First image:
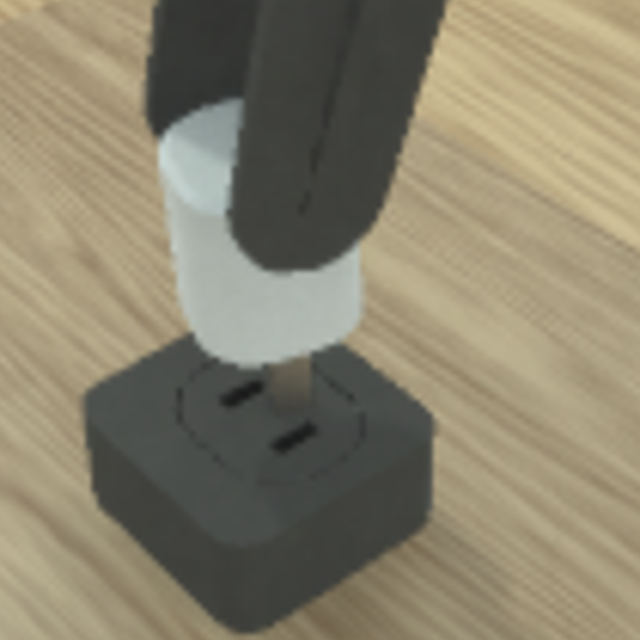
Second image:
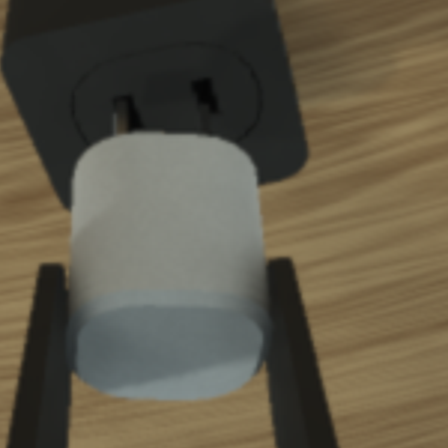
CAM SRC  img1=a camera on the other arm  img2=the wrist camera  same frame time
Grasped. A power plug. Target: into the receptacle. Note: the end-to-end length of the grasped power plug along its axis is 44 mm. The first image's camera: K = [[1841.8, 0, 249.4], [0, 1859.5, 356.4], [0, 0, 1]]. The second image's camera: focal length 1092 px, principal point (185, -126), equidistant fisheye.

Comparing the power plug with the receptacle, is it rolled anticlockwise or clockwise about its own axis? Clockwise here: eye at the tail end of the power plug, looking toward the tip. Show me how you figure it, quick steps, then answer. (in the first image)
Across its tip, its midline runs from (259, 389) to (298, 377)
Matched to the receptacle, that would run from (262, 393) to (294, 373)
So it's rolled about 19° clockwise
=> clockwise
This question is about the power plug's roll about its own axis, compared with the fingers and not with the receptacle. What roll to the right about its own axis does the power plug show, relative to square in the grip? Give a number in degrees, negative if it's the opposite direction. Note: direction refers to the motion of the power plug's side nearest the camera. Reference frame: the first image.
-6
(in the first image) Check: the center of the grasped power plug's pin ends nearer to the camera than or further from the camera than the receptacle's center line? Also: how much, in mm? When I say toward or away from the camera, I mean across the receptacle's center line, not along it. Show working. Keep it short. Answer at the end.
The first image: tip at (278, 383), receptacle at (268, 413)
The second image: tip at (161, 115), receptacle at (167, 107)
Let g be the gap along the axis, d the offset away from the first image's camera, and s the offset to the right in the first image
s ≈ 1.7 mm
In the first image it looks 4.6 mm out along the axis: 0.72 g + 0.69 d = 4.6
In the second image it looks 1.2 mm out along the axis: 0.66 g - 0.32 d - 0.68 s = 1.2
Solving: g = 4.5 mm, d = 2.0 mm
=> further, 2.0 mm
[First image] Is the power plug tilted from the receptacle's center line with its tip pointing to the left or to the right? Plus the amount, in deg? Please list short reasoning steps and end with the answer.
Tip at (278, 383)
20 mm back along its center line: (268, 282)
If it were straight, that would be at (275, 282)
The difference has a component of 6.9 px to the left
At about 6.83 px/mm, that's 6.9 / 6.83 = 1.0 mm
Its tail end leans asin(1.0 / 20) = 3° that way, so its tip points to the right
=> right, 3°
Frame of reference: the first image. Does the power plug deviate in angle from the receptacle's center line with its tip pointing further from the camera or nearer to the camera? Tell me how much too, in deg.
0°
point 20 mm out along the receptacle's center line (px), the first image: (264, 314)
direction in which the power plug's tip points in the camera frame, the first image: [0.09, 0.74, 0.67]
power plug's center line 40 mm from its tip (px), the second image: (167, 327)
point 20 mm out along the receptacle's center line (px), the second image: (172, 196)
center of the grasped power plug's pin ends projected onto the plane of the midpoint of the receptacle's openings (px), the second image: (160, 96)
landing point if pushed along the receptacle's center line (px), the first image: (279, 404)
